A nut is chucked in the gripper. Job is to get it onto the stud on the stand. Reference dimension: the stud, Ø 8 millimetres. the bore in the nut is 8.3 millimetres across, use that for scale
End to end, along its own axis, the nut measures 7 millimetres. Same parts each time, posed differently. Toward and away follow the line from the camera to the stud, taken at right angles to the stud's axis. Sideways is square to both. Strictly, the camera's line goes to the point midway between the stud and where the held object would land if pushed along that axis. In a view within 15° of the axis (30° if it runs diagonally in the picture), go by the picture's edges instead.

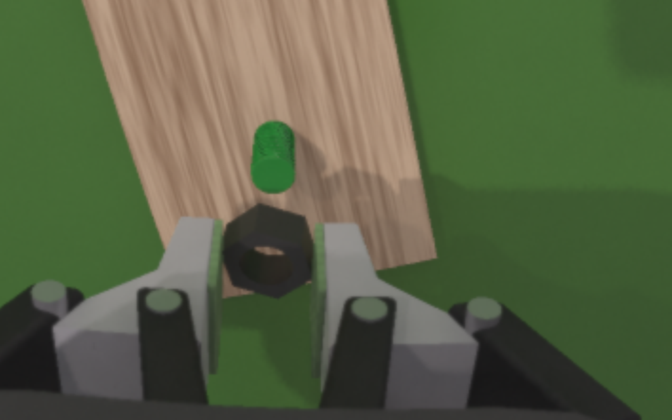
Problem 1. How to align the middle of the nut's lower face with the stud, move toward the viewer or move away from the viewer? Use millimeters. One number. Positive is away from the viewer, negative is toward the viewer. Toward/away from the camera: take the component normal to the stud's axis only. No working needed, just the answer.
-0.1
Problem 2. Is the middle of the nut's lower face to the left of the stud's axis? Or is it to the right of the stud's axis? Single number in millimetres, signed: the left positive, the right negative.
0.0
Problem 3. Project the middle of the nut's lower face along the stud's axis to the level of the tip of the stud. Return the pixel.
[273, 176]

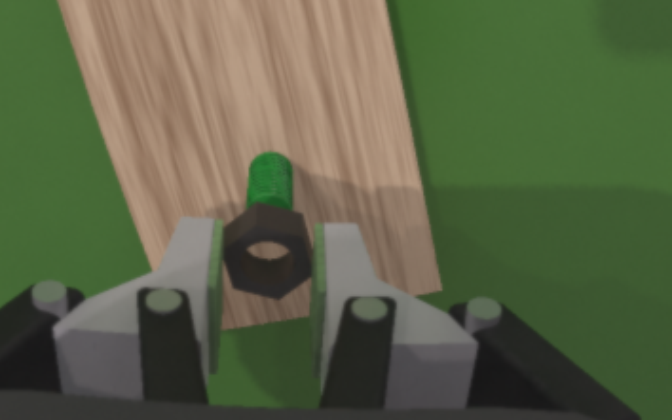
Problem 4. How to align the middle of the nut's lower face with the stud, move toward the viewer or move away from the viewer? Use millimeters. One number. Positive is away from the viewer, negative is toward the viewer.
0.0
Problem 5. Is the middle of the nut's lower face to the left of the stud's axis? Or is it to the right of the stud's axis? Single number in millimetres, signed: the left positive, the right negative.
0.0
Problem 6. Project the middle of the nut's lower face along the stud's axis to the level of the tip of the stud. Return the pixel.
[269, 213]

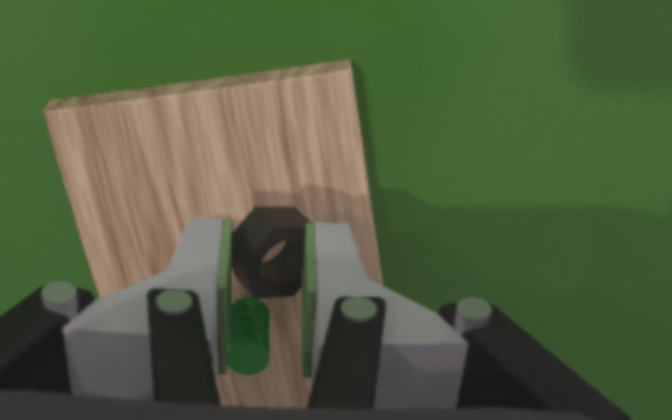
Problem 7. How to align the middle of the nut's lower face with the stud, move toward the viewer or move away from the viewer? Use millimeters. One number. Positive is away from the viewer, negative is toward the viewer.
28.2
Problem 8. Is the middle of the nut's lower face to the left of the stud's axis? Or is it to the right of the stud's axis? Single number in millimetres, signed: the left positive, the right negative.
-2.0
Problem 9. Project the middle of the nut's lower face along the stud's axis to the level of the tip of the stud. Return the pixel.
[264, 228]

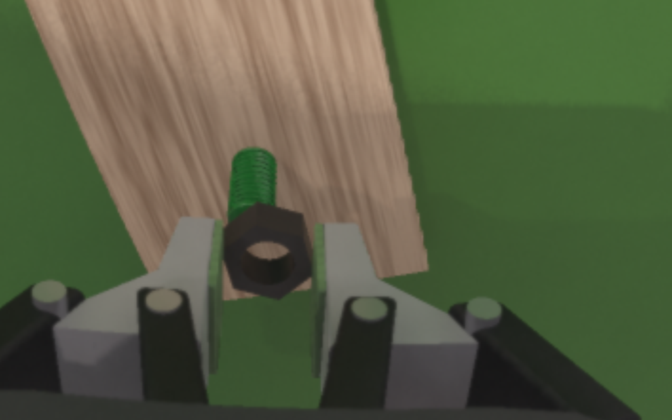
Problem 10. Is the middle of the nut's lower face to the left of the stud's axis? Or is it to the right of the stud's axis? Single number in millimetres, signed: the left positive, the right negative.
-2.9
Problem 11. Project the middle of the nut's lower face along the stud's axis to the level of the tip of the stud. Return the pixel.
[269, 221]

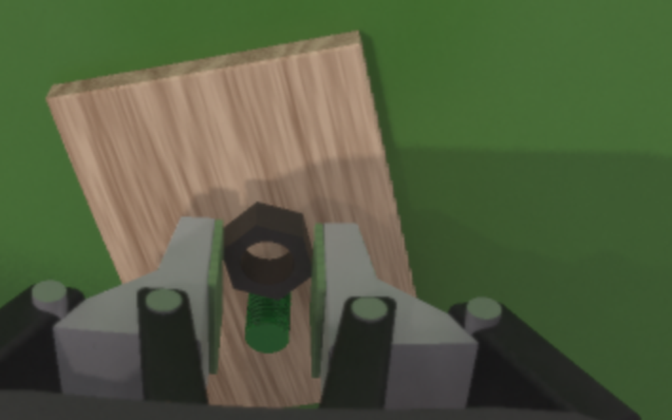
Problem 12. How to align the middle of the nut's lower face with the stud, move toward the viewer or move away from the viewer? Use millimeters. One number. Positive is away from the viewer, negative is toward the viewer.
23.7
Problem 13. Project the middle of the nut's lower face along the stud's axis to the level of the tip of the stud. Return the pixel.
[268, 235]

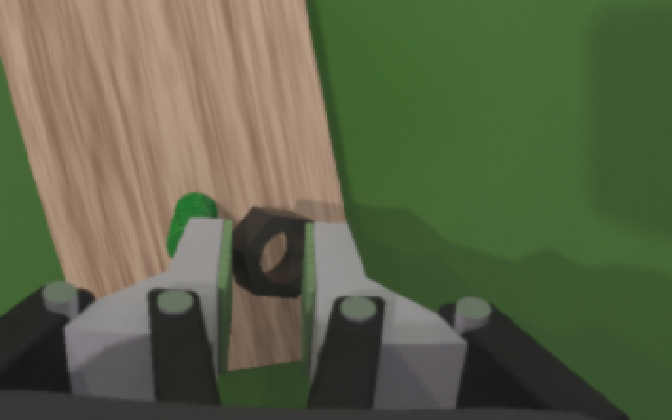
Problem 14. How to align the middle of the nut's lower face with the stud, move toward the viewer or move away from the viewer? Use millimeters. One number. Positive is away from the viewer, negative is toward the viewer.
3.7
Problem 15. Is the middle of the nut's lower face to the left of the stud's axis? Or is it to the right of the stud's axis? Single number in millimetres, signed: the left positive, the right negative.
-11.8
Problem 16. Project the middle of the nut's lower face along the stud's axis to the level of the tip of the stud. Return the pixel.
[263, 237]

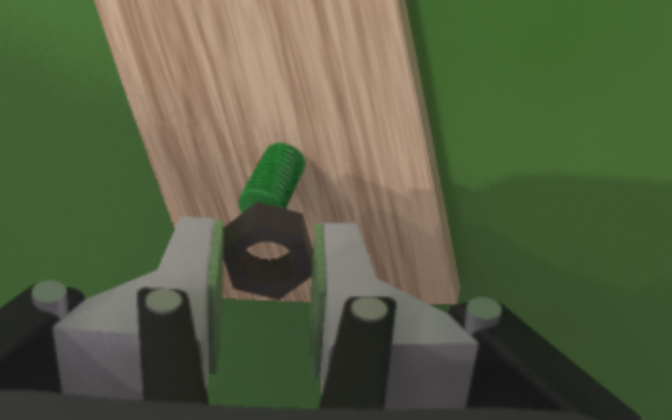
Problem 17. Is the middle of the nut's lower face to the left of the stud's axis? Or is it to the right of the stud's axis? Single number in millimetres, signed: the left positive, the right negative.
-3.3
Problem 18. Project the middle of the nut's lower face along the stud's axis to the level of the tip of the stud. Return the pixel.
[280, 212]

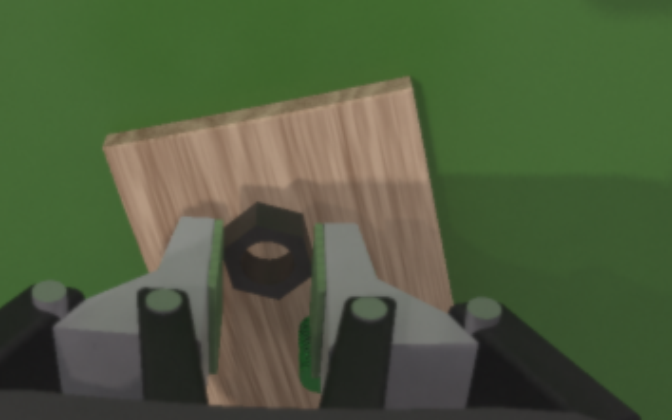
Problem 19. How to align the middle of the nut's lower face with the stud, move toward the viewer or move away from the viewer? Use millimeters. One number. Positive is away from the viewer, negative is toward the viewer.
31.8
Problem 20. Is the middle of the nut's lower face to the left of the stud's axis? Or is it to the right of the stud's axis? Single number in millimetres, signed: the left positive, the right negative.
8.5
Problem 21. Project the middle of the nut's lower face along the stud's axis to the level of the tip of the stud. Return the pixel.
[268, 235]
